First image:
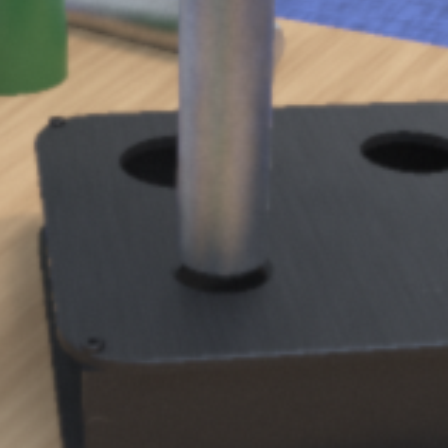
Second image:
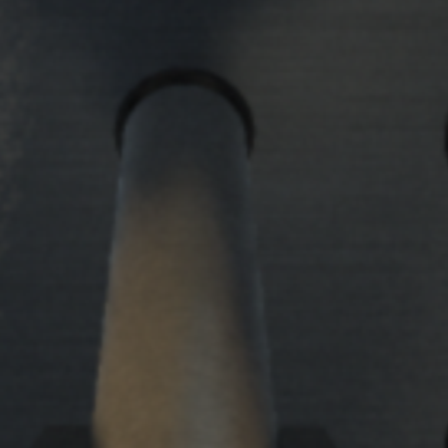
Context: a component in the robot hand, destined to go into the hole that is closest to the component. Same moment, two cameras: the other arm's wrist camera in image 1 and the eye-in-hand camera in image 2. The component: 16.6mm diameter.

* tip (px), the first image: (221, 263)
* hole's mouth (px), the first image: (221, 268)
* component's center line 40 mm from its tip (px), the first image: (226, 60)
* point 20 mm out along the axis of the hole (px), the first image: (223, 170)
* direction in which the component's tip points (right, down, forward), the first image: [0.00, 0.87, 0.49]
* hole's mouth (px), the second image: (184, 133)
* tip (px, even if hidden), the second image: (184, 136)
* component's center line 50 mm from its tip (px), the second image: (184, 321)
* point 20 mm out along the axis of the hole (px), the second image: (184, 194)
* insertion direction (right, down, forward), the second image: [0.02, -0.31, 0.95]
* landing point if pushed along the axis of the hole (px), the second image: (184, 133)
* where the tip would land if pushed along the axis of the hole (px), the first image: (221, 268)
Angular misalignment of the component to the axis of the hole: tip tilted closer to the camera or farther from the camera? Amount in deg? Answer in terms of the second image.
0.0 degrees
